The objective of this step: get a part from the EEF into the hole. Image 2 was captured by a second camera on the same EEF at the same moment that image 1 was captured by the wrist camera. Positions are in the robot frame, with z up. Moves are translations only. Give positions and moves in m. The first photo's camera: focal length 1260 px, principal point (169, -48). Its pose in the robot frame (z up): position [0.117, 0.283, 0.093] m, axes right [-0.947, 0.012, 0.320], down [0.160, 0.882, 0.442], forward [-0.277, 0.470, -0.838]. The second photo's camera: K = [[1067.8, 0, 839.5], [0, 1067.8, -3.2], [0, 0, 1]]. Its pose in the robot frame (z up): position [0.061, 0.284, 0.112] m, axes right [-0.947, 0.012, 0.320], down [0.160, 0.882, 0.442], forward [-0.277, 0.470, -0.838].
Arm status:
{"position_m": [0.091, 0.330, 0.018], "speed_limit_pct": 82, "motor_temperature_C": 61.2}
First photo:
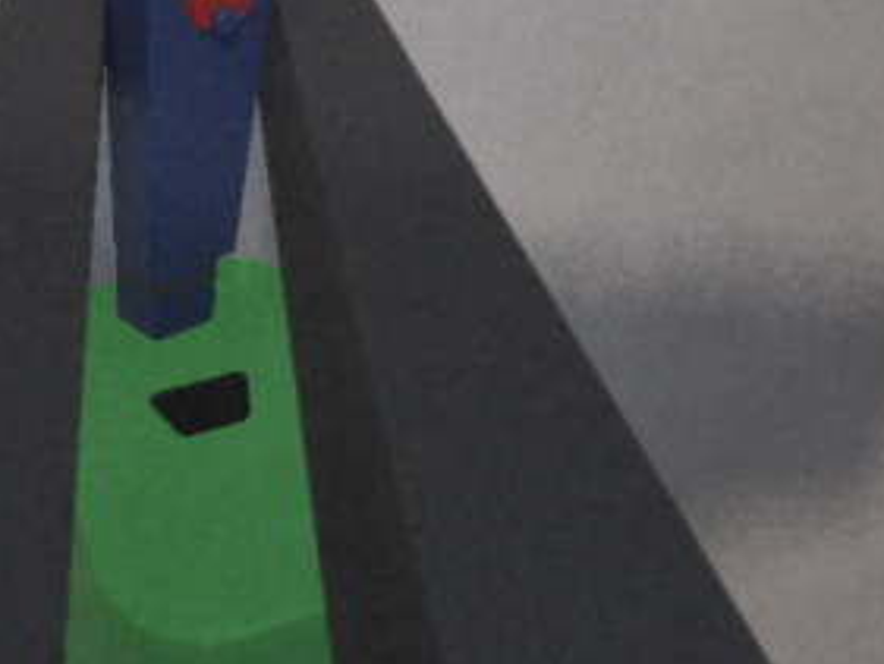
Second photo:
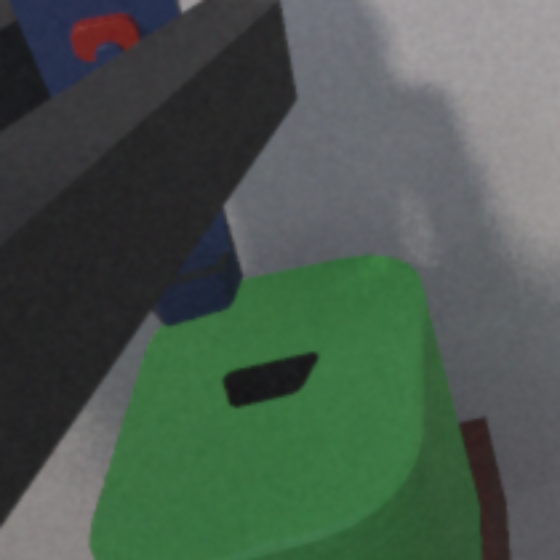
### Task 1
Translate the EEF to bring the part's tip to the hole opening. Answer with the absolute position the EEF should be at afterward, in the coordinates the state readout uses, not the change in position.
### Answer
[0.088, 0.342, 0.017]
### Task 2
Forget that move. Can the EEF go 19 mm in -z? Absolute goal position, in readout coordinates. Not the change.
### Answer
[0.091, 0.330, -0.001]
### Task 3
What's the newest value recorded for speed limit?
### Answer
82%
